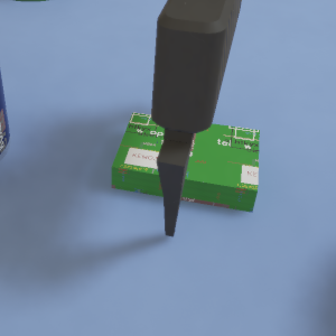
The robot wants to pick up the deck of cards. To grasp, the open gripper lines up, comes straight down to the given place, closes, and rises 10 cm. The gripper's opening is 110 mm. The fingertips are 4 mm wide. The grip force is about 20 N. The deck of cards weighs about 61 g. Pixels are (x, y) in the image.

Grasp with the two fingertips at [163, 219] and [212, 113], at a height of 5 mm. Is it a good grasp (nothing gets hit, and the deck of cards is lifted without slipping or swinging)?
Yes.
